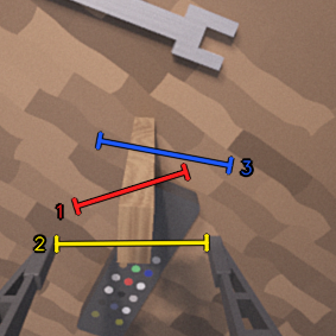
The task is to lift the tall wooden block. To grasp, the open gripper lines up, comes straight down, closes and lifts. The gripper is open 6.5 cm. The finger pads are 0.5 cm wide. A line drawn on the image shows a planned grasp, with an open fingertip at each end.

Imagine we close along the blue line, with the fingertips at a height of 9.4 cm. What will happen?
The fingers miss it, and close on air.
